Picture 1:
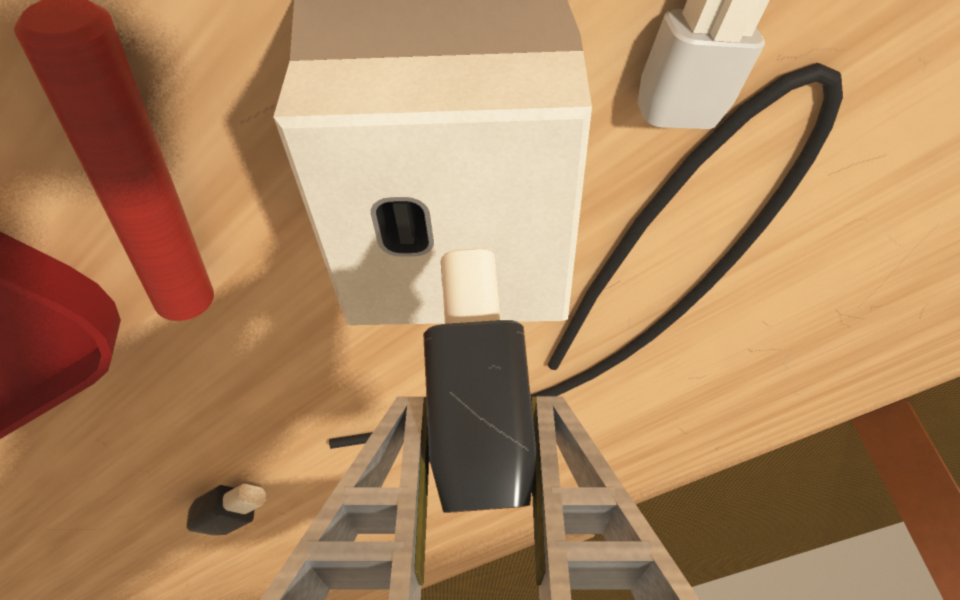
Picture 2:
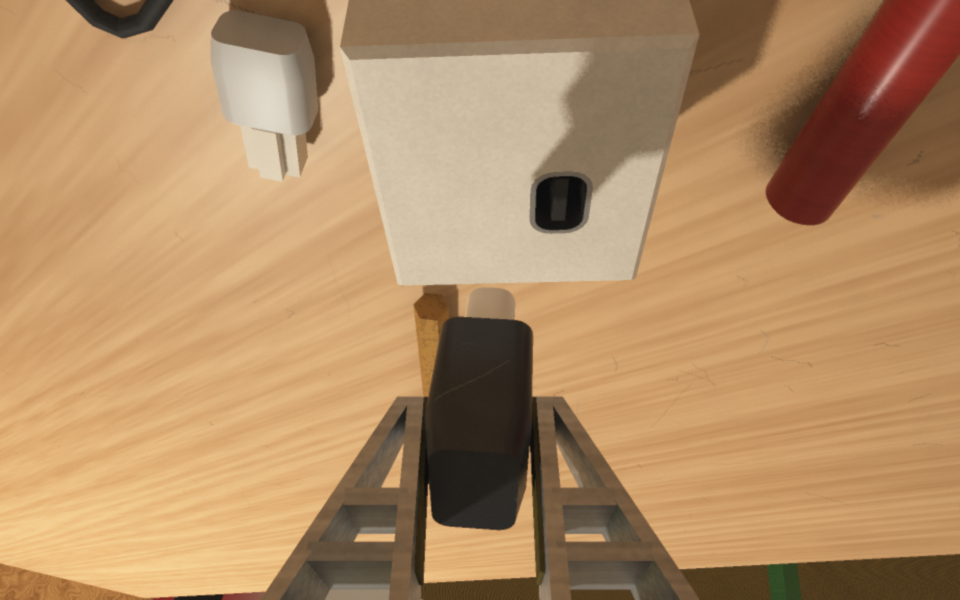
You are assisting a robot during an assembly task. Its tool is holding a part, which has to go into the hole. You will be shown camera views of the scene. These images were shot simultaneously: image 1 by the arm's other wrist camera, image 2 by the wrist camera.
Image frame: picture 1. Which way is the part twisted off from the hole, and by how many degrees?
Clockwise, 2°
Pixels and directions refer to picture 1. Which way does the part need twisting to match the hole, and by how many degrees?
Counterclockwise, 2°
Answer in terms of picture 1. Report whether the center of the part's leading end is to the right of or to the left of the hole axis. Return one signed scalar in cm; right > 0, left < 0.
1.03
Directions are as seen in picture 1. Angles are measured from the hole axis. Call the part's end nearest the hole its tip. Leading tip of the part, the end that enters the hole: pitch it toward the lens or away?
Away
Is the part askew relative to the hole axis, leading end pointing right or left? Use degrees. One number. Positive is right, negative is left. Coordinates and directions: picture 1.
-6
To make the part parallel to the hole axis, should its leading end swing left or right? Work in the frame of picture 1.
Right
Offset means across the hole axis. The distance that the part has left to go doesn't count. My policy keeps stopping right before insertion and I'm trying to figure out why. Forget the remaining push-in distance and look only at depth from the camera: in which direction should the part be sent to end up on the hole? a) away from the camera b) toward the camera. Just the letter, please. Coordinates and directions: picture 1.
a
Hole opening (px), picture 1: (403, 228)
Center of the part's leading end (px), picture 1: (467, 264)
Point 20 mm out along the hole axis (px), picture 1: (393, 326)
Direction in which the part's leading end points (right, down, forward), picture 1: [-0.07, -0.95, 0.31]
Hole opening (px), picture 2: (560, 204)
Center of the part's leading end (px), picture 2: (491, 317)
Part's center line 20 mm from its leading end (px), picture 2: (481, 409)
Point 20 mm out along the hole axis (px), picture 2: (569, 308)
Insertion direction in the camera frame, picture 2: [0.00, -0.83, 0.56]
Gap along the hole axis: 1.57 cm
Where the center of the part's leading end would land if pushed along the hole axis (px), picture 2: (490, 240)
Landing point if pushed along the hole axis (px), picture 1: (468, 187)
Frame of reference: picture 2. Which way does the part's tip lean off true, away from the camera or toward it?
Away
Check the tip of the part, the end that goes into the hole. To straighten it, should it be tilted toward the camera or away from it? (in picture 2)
Toward the camera
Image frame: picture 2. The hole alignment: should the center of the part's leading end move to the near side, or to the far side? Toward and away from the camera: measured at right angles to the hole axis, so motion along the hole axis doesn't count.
Near side
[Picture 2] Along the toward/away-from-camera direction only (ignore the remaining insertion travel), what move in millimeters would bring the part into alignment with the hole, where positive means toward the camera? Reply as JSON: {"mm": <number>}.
{"mm": 8.3}
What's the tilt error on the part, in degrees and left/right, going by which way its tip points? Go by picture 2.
3° right
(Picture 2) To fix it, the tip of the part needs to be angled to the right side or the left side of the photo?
It needs to be angled to the left side.
